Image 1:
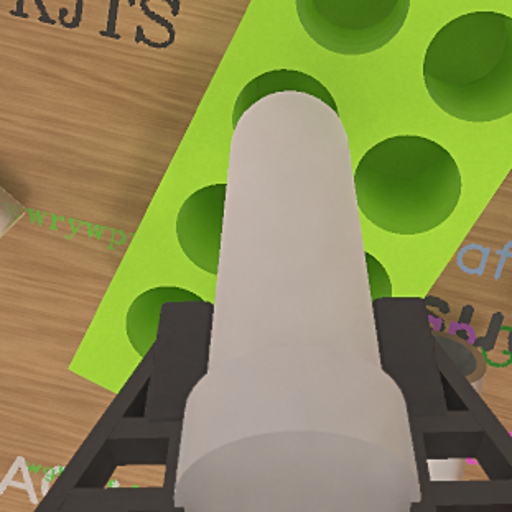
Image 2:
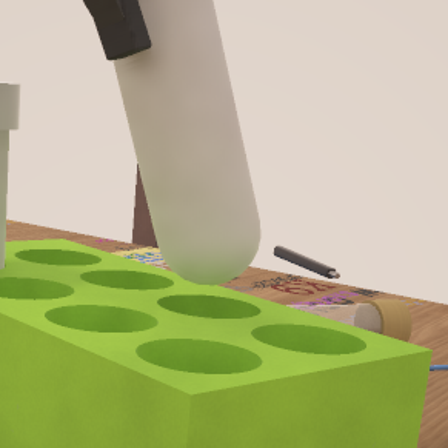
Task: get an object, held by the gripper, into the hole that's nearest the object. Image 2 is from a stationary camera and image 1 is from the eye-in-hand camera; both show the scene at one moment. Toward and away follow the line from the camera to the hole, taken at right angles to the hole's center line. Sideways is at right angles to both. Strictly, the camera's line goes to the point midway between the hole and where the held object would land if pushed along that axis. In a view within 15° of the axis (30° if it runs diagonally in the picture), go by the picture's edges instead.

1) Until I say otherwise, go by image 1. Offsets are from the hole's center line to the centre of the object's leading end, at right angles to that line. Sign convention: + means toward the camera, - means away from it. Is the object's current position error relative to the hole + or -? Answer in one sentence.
The error is +.
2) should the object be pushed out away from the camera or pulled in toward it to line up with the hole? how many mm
pushed out away from the camera, 3.5 mm
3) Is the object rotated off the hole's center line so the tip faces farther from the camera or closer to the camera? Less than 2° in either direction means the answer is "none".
Closer
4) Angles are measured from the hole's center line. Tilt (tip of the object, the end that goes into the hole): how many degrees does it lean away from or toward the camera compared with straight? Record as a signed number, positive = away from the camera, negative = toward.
-14°
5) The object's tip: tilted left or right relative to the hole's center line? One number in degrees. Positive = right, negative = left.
-12
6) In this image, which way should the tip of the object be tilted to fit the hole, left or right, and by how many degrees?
Right, 12 degrees
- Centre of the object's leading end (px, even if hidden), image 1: (289,118)
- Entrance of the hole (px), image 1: (285,121)
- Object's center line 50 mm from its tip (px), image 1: (292,260)
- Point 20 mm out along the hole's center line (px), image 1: (275,145)
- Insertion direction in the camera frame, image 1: [0.11, -0.27, 0.96]
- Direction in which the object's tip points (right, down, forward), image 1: [-0.01, -0.54, 0.84]
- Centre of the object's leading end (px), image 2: (219,282)
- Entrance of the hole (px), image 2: (208,306)
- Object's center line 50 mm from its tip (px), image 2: (176,92)
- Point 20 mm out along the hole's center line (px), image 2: (215,232)
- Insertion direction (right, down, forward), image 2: [-0.08, 0.96, 0.28]
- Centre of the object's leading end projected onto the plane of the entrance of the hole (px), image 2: (217,309)
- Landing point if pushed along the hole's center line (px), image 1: (292,110)
